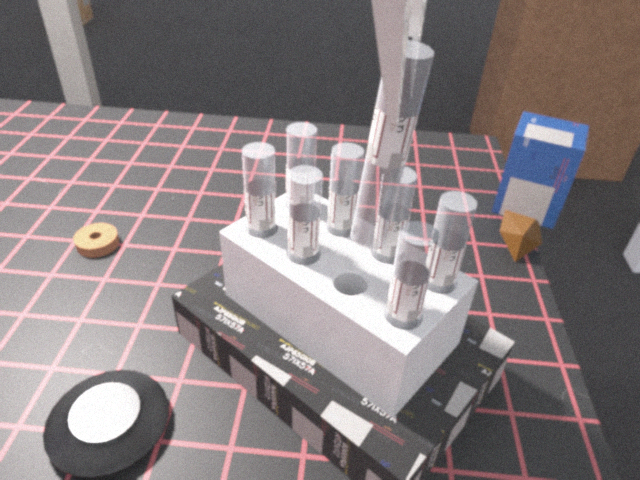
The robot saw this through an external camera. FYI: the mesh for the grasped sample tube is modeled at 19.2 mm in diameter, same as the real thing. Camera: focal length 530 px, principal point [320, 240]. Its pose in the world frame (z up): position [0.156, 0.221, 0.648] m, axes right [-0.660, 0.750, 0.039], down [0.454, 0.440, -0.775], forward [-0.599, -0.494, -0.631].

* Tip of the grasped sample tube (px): [367, 239]
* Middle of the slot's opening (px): [350, 282]
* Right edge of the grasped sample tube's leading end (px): [383, 241]
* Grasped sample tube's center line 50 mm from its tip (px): [385, 162]
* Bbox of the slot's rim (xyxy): [333, 271, 366, 294]
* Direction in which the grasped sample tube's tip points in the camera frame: [-0.11, 0.74, 0.67]
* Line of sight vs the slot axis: 47°
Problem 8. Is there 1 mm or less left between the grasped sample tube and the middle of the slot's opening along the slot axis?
No
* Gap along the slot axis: 35.5 mm
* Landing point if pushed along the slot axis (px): [362, 286]
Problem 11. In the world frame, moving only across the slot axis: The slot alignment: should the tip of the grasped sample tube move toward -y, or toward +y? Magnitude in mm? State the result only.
-y, 6.7 mm
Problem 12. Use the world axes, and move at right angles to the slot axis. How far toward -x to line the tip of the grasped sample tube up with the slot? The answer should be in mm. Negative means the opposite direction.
-2.6
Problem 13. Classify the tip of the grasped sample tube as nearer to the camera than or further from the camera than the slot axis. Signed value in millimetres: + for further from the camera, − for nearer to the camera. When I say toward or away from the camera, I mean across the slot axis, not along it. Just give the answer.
-1.6
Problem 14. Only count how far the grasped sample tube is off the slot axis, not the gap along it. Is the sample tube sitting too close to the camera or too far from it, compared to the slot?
Too close
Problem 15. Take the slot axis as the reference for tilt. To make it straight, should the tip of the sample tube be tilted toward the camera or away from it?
The tip should be tilted 2° toward the camera.
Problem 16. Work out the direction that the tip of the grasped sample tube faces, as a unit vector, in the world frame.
[0.01, -0.09, -1.00]
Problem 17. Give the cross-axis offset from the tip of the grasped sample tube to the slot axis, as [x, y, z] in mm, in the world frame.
[2.6, -6.7, 0.0]
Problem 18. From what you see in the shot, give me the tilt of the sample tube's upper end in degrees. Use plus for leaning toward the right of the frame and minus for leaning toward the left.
4°
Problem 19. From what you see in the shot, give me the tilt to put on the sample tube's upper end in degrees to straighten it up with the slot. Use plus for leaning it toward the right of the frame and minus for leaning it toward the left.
-4°
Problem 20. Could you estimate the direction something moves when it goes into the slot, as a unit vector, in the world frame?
[0.00, 0.00, -1.00]
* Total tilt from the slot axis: 5°
